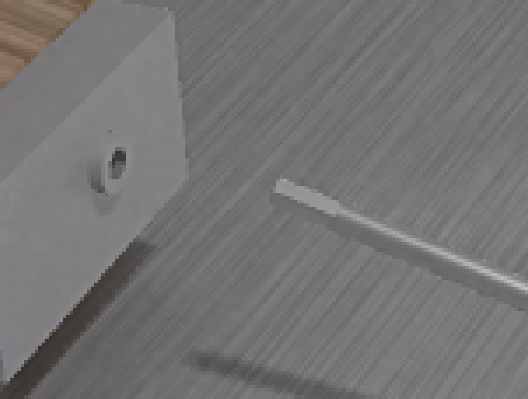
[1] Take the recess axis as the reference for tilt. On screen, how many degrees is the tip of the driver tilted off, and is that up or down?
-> 9.5°, up

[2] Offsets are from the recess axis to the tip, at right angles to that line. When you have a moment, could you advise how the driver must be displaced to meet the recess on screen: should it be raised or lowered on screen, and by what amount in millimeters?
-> Lowered, 1 mm

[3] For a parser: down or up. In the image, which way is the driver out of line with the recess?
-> up

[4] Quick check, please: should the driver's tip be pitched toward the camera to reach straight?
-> No

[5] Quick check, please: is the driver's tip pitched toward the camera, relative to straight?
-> Yes

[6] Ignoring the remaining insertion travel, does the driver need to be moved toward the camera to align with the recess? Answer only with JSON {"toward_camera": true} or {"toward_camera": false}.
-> {"toward_camera": false}

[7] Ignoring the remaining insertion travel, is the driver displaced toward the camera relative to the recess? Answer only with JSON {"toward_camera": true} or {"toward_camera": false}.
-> {"toward_camera": true}
